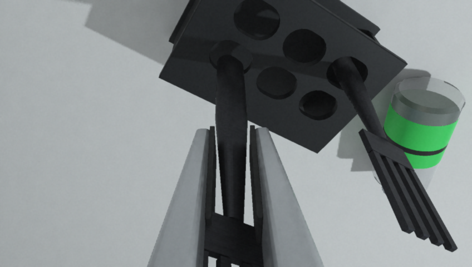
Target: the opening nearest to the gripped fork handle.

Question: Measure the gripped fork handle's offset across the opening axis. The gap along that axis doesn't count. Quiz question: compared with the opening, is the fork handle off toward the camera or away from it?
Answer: Toward it

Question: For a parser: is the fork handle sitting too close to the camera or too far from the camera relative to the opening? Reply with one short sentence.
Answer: It is too close to the camera.

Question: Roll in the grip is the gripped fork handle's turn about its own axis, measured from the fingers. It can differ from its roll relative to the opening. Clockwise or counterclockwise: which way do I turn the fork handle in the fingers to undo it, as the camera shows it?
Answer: counterclockwise
